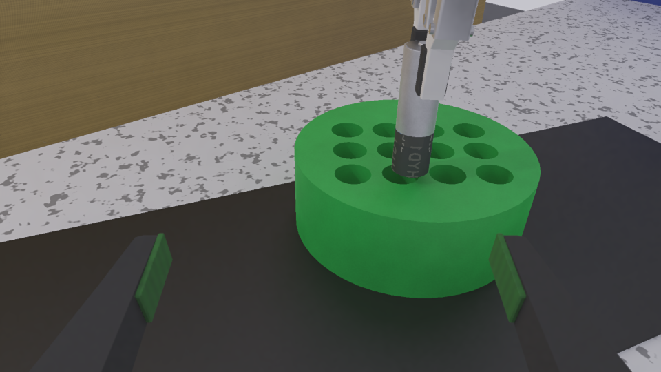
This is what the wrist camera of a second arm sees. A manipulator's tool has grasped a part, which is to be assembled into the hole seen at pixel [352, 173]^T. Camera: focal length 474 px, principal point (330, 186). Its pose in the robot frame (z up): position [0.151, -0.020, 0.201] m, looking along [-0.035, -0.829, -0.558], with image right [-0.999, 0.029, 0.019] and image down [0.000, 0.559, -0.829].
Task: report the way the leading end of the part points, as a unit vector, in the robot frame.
[0.00, 0.03, -1.00]
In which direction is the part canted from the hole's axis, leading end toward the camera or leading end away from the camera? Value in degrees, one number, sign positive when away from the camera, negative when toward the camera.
-1.9
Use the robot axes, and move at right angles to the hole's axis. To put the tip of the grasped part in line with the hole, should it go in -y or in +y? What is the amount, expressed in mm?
-y, 2.0 mm
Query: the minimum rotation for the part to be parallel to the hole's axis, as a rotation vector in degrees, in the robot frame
[-2, 0, 0]
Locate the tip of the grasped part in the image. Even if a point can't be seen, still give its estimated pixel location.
(409, 168)
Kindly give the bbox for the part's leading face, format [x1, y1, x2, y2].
[391, 159, 428, 178]
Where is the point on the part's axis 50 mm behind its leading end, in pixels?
(420, 84)
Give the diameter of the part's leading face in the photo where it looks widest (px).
37 px
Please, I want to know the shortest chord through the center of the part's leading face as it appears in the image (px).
18 px
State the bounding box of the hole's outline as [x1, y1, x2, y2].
[334, 164, 371, 184]
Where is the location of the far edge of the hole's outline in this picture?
(354, 164)
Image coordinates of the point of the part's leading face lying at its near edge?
(409, 178)
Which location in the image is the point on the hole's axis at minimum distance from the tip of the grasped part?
(353, 166)
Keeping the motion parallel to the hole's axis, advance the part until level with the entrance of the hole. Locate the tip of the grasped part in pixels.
(408, 175)
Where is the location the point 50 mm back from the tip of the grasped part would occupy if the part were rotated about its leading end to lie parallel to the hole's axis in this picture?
(420, 85)
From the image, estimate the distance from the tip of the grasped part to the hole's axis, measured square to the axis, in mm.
32.3 mm
